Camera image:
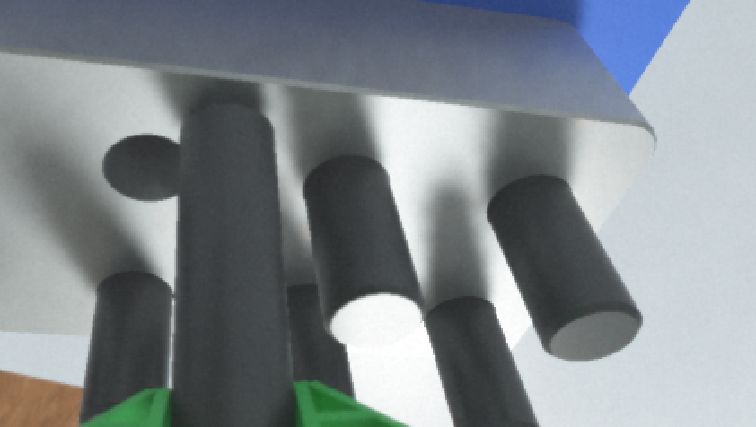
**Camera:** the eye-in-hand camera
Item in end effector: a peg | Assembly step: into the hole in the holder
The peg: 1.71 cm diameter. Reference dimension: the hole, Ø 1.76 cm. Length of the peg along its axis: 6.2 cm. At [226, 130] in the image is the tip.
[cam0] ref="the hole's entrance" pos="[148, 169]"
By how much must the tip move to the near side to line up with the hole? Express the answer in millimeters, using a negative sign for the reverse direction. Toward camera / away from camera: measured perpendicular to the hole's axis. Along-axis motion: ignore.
-11

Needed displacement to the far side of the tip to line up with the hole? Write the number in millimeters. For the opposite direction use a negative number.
11

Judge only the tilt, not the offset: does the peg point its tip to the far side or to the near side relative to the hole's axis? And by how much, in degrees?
Near side, 12°

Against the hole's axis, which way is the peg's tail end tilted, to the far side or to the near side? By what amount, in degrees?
Far side, 12°

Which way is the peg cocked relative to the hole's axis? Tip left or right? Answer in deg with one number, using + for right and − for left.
0
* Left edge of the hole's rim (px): [102, 167]
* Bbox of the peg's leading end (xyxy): [186, 103, 267, 155]
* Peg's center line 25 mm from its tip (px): [229, 252]
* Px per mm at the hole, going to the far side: 3.9
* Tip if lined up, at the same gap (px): [148, 175]
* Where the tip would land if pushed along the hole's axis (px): [226, 125]
